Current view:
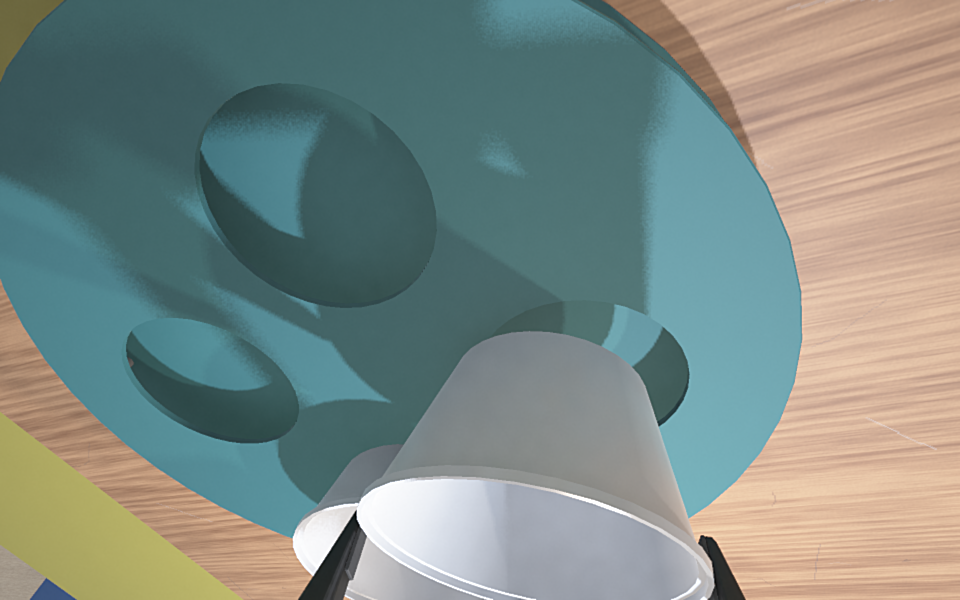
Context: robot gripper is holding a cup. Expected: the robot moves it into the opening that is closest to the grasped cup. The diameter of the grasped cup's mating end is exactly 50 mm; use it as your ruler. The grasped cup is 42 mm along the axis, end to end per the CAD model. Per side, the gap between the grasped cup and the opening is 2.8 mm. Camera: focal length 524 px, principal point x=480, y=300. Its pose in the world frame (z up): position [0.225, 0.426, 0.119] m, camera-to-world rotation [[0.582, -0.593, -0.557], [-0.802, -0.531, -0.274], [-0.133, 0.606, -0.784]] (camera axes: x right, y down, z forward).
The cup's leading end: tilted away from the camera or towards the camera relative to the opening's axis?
Towards

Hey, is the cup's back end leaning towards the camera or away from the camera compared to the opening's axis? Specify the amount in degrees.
Away, 8.3°

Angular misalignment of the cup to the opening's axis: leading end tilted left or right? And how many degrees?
Right, 5.3°

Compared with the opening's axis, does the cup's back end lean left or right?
Left

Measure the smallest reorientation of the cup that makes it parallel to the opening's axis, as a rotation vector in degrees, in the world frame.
[-1, 10, 0]

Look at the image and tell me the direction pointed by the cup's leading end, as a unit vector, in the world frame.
[0.17, 0.03, -0.99]

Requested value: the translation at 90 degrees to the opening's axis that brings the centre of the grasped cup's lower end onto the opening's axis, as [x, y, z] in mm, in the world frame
[5.4, -6.1, 0.0]

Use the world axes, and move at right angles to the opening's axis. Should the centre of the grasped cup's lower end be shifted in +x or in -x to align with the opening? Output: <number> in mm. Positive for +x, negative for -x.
5

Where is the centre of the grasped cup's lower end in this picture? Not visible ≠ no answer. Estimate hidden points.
x=548, y=394

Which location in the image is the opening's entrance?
x=579, y=382

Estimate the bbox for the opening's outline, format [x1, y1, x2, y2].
[476, 300, 689, 447]

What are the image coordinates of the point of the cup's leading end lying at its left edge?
x=457, y=383

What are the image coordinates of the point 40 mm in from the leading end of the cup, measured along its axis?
x=525, y=550

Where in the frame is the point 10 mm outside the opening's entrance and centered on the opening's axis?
x=580, y=411

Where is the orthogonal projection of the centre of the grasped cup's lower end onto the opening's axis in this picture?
x=579, y=395

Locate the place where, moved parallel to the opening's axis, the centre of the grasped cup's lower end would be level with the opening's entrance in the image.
x=548, y=381
